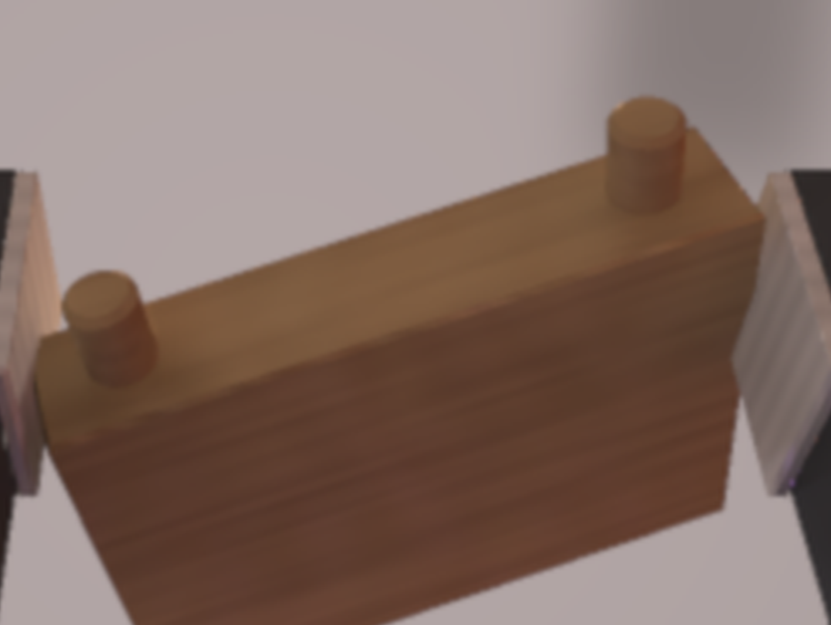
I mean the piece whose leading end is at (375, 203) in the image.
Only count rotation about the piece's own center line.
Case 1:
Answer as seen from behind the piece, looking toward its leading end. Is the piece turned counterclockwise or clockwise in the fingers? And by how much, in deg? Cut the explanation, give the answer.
clockwise, 16°
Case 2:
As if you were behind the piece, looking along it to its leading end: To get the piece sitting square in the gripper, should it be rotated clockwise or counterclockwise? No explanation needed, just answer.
counterclockwise
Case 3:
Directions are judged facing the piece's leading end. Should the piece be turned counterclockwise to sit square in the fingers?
no
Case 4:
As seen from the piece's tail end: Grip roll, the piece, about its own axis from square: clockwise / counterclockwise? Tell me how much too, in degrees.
clockwise, 16°
